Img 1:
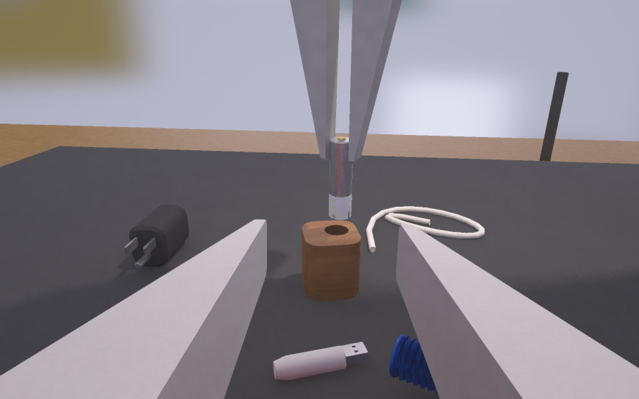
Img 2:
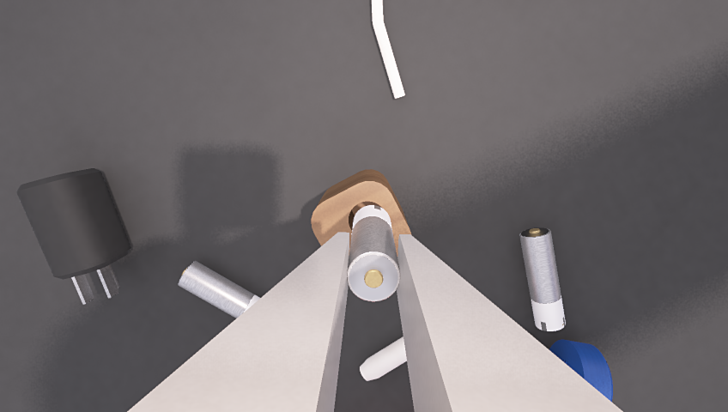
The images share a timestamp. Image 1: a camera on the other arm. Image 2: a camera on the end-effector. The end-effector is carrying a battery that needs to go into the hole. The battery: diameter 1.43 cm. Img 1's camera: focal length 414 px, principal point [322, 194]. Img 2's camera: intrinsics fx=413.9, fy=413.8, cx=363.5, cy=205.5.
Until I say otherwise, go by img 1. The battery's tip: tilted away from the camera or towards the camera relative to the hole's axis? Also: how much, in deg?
2° away

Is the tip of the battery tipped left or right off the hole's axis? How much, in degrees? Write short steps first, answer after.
Tip at [339, 215]
50 mm back along its center line: [341, 139]
If it were straight, that would be at [342, 138]
The difference has a component of 0.8 px left
At about 1.68 px/mm, that's 0.8 / 1.68 = 0.5 mm
Its back end leans asin(0.5 / 50) = 1° that way, so its tip points right
So: 1° right

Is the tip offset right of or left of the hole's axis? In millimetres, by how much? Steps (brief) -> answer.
Tip at [339, 215], hole at [336, 229]
Gap along the axis ≈ 9.9 mm
Pushed straight in, it lands at [339, 229]
Its miss has a component of 3.0 px right
Scale that way ≈ 1.54 px/mm
Offset = 3.0 / 1.54 = 1.9 mm
So: 1.9 mm right
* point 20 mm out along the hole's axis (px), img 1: [337, 201]
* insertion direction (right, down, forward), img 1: [-0.01, 0.94, 0.35]
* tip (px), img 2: [371, 223]
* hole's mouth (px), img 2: [367, 220]
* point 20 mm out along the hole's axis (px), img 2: [367, 233]
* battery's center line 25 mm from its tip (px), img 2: [372, 245]
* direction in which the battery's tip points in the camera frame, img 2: [0.01, -0.25, 0.97]
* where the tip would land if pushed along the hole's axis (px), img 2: [371, 217]
